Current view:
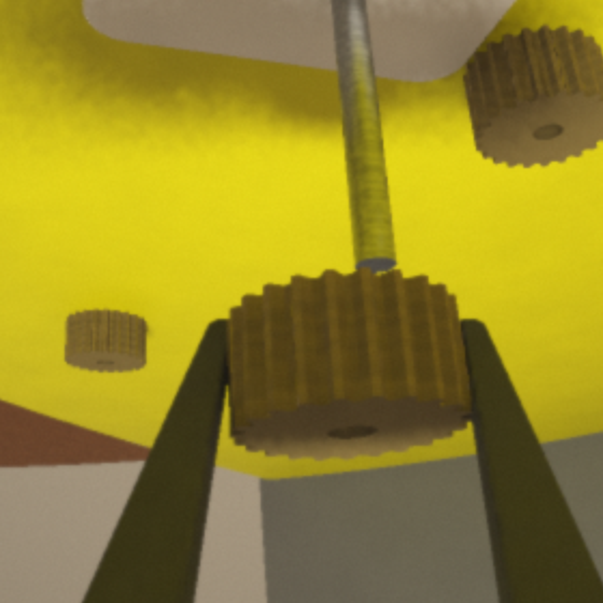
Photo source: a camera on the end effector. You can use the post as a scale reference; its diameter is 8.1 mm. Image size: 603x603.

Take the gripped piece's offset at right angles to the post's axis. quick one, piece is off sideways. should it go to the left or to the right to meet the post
to the right

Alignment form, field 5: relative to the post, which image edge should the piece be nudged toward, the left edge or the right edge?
Right edge

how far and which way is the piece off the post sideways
6.9 mm left

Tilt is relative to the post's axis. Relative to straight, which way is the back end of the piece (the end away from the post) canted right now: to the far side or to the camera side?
Camera side

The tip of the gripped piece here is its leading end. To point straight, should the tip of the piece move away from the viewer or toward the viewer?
toward

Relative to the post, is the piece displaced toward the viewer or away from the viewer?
Toward the viewer
